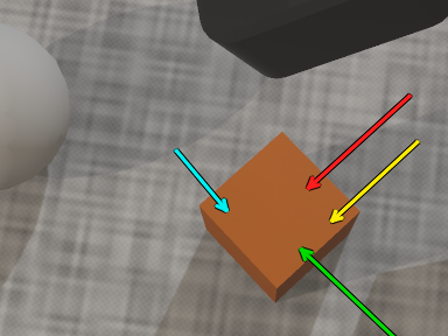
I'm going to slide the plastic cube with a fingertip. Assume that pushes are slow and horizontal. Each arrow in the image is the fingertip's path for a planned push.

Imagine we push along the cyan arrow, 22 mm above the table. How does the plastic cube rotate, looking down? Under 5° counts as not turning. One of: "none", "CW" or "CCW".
CCW
